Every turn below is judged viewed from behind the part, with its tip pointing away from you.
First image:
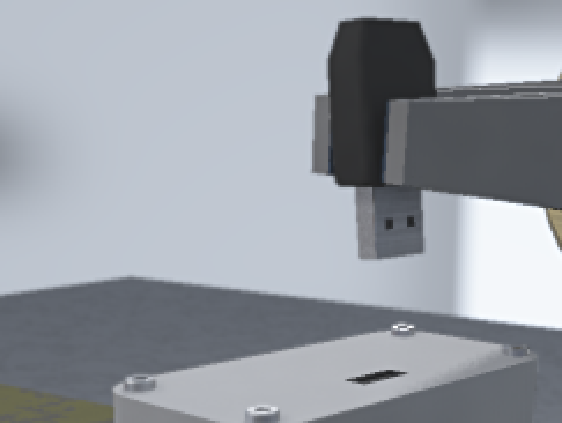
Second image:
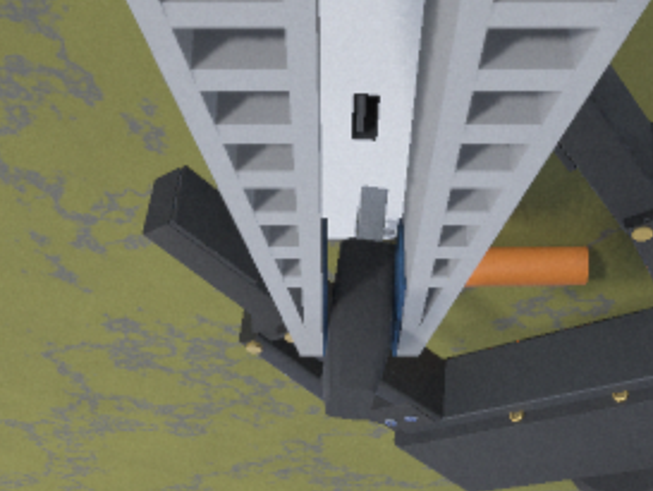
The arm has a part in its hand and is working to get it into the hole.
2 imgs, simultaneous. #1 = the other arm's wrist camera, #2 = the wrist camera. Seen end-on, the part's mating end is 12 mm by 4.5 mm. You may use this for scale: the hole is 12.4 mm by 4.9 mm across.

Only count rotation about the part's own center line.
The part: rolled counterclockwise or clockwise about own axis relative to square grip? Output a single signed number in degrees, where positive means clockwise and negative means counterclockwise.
4.4
